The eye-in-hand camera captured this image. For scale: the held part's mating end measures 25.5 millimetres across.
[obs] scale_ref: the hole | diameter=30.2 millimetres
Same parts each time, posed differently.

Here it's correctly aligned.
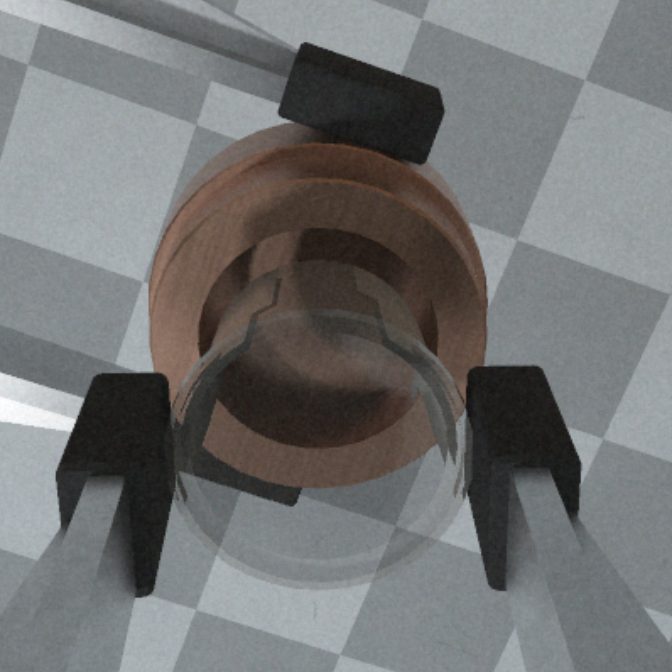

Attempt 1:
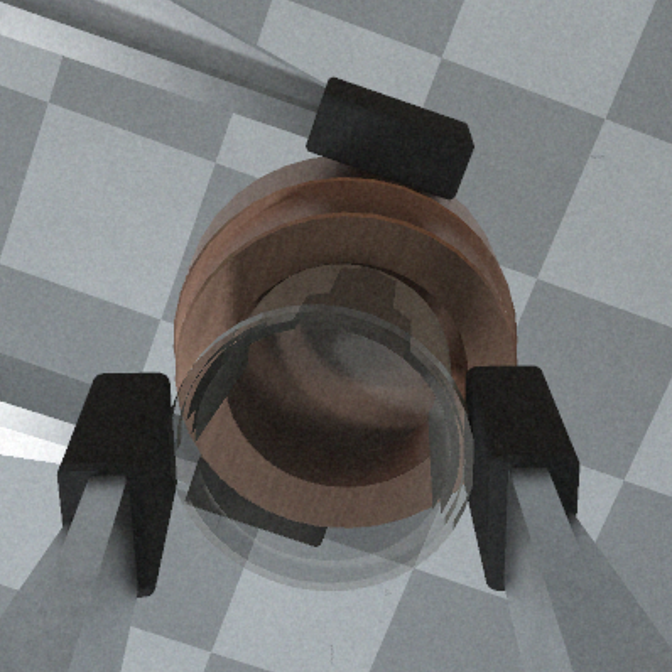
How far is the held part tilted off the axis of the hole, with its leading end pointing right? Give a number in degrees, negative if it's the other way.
+7
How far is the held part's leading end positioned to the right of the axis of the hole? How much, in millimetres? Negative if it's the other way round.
-0.1
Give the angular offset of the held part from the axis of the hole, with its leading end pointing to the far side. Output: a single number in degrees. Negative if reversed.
0
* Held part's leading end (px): (344, 363)
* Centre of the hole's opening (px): (346, 378)
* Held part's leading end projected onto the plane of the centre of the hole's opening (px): (344, 358)
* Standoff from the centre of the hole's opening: 1.7 mm

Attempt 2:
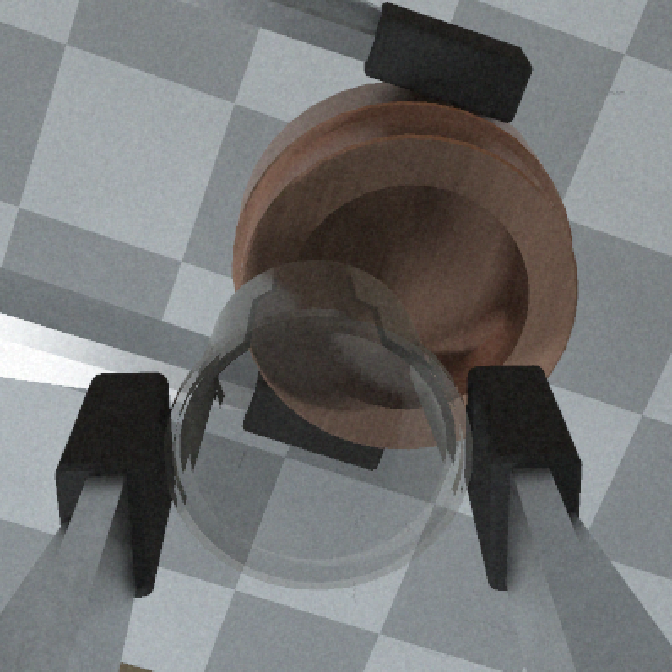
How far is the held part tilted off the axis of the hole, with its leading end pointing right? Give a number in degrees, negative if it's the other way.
-1
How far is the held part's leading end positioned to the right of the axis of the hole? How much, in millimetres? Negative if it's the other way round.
-12.2
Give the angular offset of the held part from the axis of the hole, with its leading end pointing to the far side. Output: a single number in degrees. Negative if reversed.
0
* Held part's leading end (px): (313, 358)
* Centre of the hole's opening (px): (408, 301)
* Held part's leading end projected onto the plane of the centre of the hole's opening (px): (313, 337)
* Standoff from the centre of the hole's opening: 6.2 mm

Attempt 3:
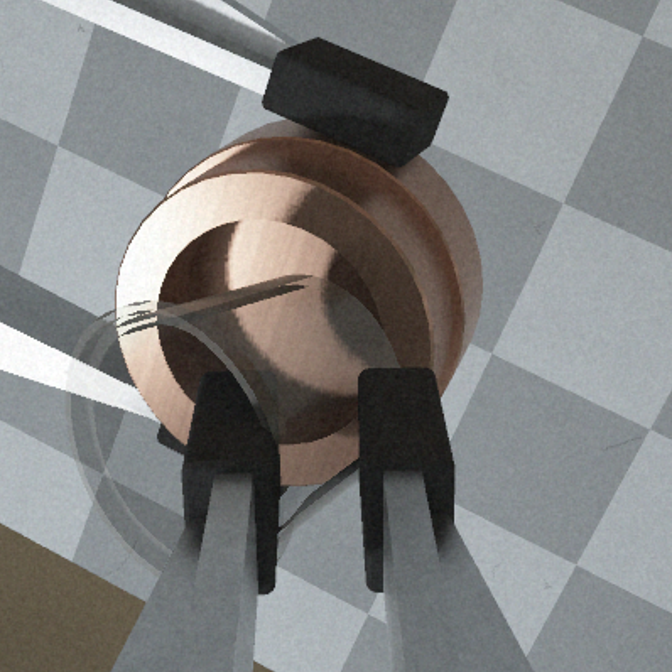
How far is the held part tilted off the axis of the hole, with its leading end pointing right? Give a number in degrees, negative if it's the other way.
+21
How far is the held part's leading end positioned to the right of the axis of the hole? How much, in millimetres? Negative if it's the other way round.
+8.4
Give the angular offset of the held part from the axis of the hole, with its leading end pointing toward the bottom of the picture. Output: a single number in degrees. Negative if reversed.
+1
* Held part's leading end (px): (316, 378)
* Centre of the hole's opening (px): (267, 335)
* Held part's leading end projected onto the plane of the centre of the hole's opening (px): (331, 357)
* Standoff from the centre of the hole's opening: 6.2 mm

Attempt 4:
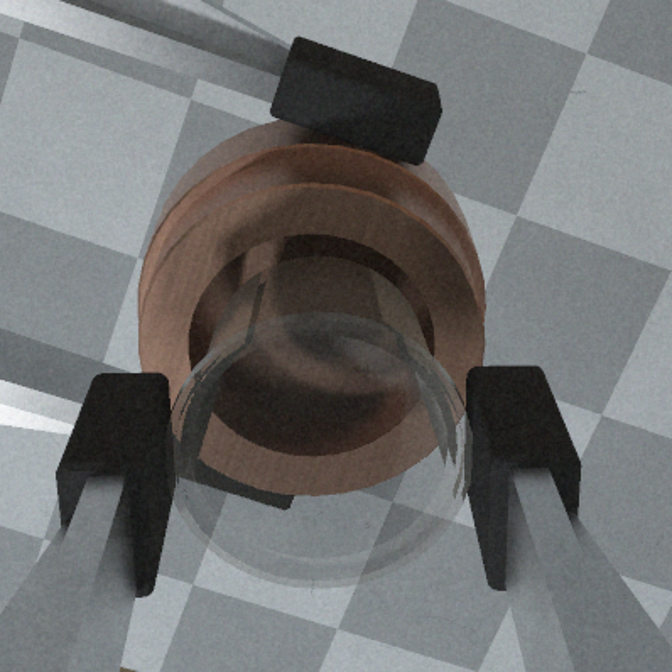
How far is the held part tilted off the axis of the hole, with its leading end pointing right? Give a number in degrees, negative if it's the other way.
0
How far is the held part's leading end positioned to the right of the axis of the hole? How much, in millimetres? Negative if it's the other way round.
+0.8
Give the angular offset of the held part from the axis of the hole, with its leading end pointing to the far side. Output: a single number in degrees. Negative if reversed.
0
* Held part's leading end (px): (318, 353)
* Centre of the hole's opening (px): (311, 349)
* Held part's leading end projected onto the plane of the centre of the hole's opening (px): (318, 349)
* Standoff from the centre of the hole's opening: 1.0 mm

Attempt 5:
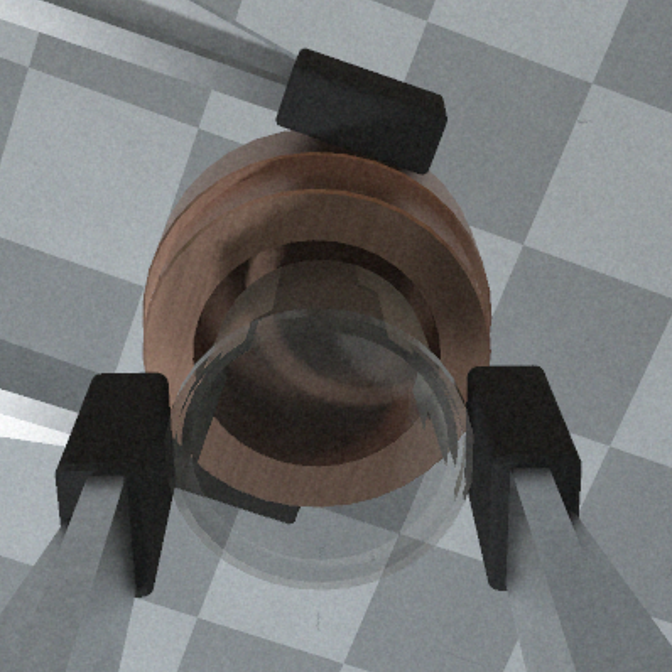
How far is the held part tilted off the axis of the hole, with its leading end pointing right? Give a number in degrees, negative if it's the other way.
0
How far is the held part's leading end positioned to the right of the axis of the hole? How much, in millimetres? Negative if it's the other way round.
+0.6
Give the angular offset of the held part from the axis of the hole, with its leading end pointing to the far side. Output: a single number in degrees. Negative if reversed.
0
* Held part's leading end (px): (321, 358)
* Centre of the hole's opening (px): (316, 357)
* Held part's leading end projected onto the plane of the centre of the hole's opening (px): (321, 357)
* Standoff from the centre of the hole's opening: 0.2 mm

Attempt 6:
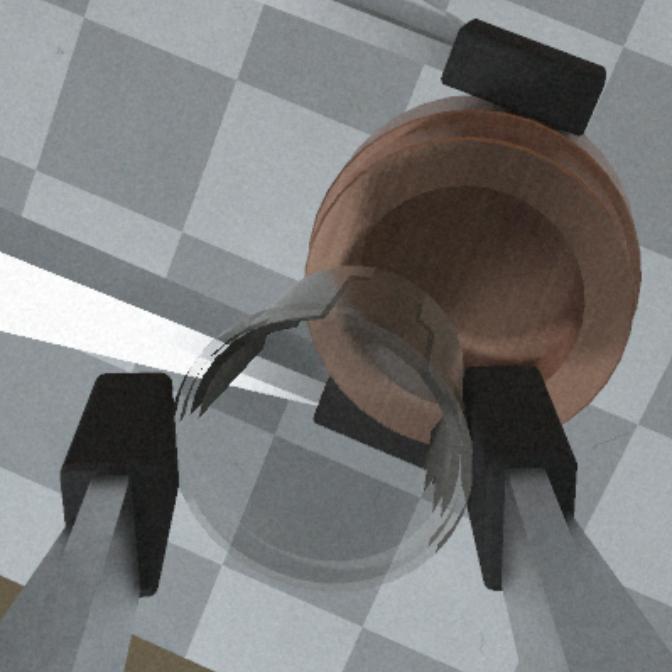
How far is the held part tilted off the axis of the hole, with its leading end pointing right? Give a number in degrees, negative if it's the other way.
+1
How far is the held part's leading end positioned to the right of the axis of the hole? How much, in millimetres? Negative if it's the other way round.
-10.2
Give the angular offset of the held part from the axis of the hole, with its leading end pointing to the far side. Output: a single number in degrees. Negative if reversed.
-1
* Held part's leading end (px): (358, 365)
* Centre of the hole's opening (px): (464, 300)
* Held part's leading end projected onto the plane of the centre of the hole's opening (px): (373, 329)
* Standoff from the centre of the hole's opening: 13.0 mm

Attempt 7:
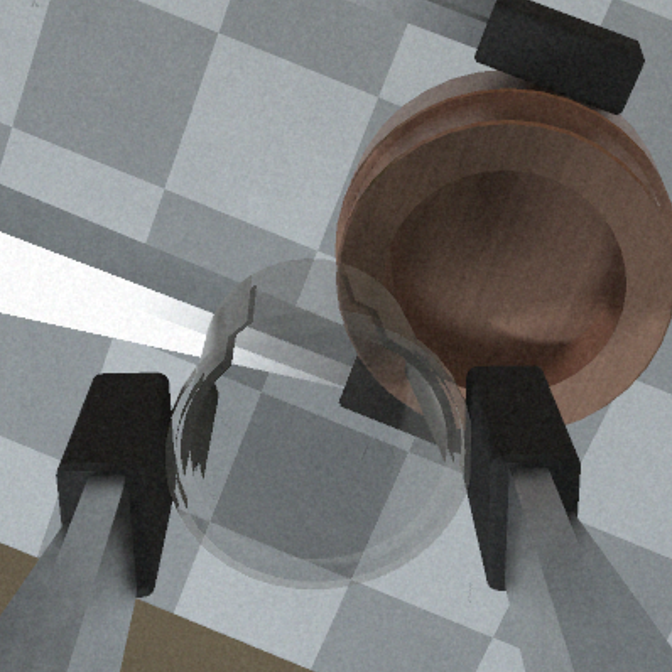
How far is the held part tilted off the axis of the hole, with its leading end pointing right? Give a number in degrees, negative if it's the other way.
-11
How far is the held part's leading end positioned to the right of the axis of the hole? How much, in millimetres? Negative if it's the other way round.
-21.9
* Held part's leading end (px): (308, 356)
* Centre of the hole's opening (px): (503, 286)
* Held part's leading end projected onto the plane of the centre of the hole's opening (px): (321, 321)
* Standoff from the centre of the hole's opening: 11.2 mm
